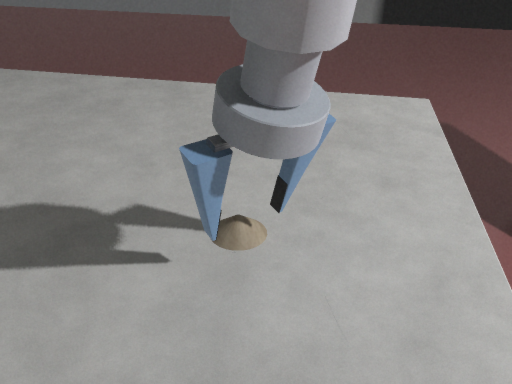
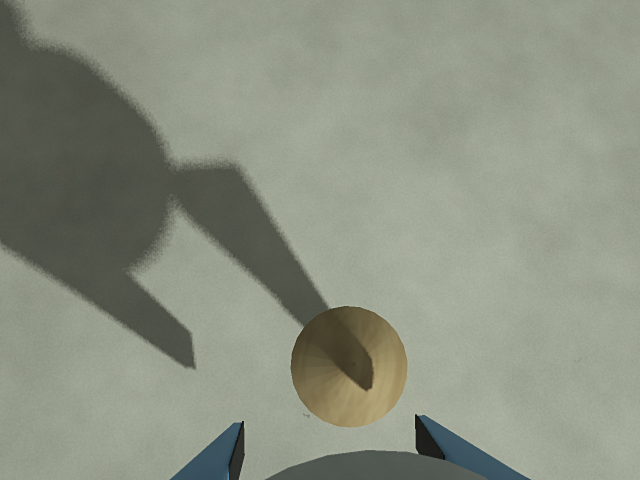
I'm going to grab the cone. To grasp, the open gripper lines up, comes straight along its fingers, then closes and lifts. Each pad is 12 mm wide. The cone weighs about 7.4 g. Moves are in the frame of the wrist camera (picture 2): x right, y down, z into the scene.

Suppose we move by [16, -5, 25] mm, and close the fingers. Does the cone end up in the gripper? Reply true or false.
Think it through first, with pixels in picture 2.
Open fingertips: [295, 400] and [443, 395]
Their height above the table: 7 mm
Way in: clear.
The fingers overlap it by 4 mm from their tips.
They meet a corner or a slope.
That's too steep for friction to hold.
Answer: false

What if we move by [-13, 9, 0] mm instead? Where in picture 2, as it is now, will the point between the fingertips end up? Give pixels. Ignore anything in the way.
[293, 461]
